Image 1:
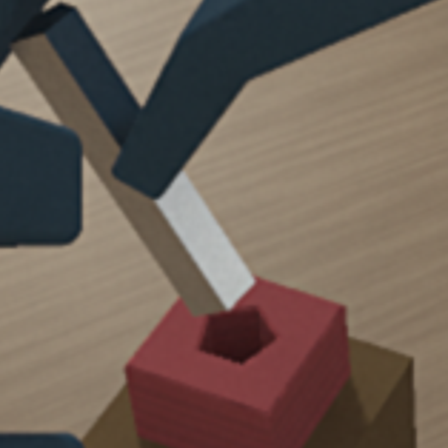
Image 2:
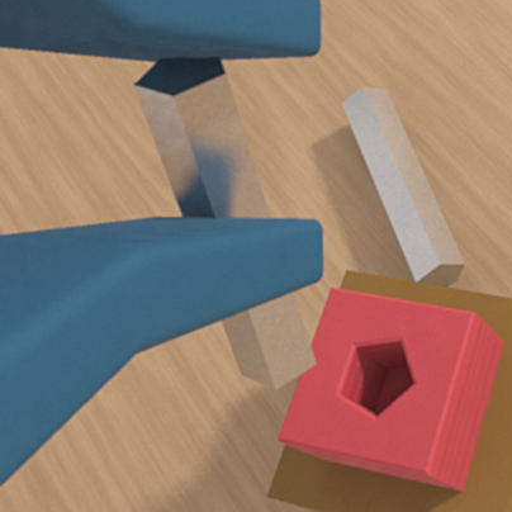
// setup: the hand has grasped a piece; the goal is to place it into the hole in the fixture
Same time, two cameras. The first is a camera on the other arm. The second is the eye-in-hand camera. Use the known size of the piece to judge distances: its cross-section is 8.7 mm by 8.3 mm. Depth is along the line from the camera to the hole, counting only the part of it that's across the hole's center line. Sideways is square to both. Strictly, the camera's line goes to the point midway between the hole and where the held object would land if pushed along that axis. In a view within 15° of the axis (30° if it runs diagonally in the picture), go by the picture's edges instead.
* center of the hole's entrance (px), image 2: (376, 375)
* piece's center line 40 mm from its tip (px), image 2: (184, 76)
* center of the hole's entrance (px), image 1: (236, 333)
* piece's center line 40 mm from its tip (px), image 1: (44, 25)
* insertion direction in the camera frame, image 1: [-0.05, 0.69, 0.72]
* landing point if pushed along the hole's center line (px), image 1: (233, 369)
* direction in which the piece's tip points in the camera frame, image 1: [0.40, 0.75, 0.53]
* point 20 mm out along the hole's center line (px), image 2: (308, 332)
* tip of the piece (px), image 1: (223, 294)
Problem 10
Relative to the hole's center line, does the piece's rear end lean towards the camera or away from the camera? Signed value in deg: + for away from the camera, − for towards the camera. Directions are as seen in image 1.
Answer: +18
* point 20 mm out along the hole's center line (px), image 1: (221, 223)
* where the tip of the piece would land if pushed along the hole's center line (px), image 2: (329, 388)
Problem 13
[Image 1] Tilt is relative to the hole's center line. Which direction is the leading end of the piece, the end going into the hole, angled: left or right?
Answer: right
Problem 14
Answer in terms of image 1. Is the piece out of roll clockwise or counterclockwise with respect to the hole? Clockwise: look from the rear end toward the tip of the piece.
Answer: counterclockwise
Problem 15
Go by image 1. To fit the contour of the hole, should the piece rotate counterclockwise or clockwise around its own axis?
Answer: clockwise
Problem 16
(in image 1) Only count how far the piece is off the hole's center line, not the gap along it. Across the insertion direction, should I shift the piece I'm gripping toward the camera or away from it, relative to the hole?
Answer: I should shift it away from the camera.
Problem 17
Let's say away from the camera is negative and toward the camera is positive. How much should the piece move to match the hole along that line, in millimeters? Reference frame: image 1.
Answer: -6.4 mm
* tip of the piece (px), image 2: (280, 360)
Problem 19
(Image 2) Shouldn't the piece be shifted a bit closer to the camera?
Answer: Yes
